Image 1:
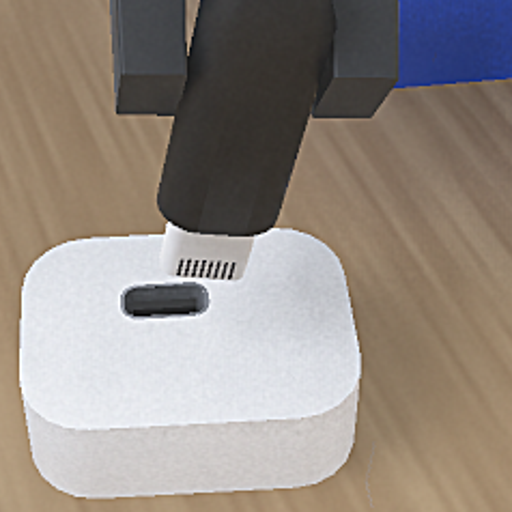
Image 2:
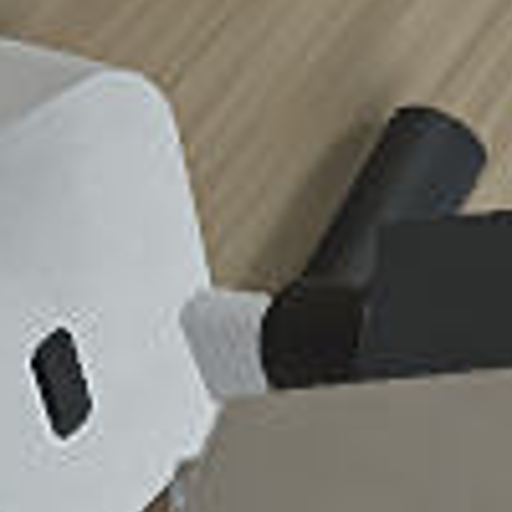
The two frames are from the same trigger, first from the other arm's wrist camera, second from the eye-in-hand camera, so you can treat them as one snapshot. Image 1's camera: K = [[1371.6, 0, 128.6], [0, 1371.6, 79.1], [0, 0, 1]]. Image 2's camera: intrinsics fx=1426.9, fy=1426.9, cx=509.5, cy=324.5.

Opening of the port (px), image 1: x=164, y=300
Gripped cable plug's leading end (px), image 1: x=201, y=265
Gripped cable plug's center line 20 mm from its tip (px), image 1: x=228, y=165
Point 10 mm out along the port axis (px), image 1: x=162, y=257
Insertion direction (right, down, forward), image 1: [0.05, 0.75, 0.66]
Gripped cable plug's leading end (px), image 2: x=211, y=347
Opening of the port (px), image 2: x=62, y=384
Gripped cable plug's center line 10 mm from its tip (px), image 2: x=290, y=360
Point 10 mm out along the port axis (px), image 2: x=137, y=414
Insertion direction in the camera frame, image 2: [-0.87, -0.27, 0.42]
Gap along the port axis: 15.1 mm
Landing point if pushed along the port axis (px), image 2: x=95, y=305
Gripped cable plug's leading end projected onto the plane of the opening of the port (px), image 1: x=203, y=332

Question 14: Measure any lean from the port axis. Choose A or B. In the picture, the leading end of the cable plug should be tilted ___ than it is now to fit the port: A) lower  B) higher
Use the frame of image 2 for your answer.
B

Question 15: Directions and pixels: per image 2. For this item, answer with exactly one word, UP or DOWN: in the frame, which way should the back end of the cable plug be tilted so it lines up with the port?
DOWN

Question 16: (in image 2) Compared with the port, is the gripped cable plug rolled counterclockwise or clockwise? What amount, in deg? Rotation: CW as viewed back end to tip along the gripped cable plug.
0.0°

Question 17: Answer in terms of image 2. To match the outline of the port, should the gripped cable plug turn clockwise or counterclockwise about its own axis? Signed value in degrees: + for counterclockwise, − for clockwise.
0.0

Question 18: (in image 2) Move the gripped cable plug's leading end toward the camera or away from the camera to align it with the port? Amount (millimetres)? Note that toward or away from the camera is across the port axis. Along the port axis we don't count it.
0.1 mm toward

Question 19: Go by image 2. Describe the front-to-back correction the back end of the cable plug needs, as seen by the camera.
Leaning away from the camera

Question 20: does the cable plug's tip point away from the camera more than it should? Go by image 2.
yes

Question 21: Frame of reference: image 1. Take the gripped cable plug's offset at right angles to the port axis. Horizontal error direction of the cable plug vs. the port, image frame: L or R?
R

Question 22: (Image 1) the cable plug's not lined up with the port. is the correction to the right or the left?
to the left
